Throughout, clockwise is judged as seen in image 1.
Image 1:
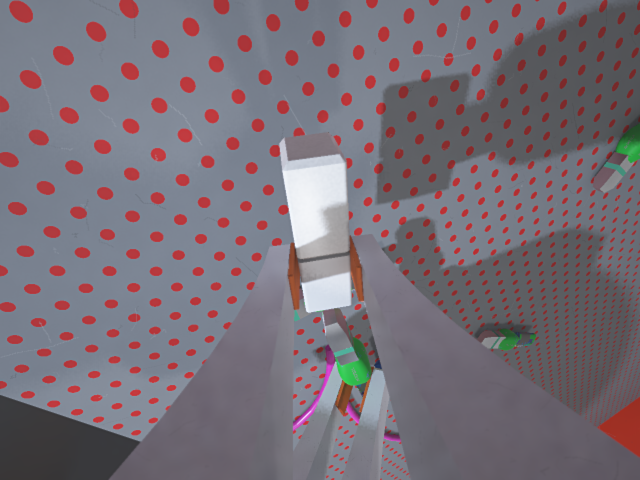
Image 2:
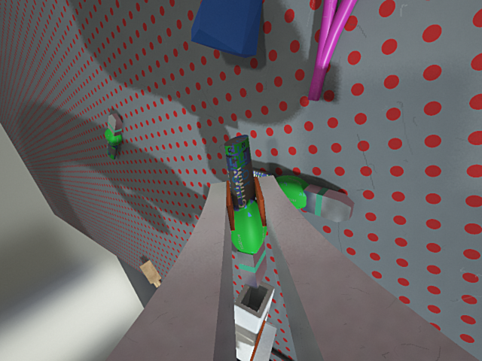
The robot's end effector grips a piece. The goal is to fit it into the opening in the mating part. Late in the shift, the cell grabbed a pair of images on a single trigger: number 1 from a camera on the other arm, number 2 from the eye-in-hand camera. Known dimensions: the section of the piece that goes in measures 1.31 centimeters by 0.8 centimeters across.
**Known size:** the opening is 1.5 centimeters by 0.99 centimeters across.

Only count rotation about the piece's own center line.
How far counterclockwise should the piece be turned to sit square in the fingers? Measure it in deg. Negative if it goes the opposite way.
-29.8
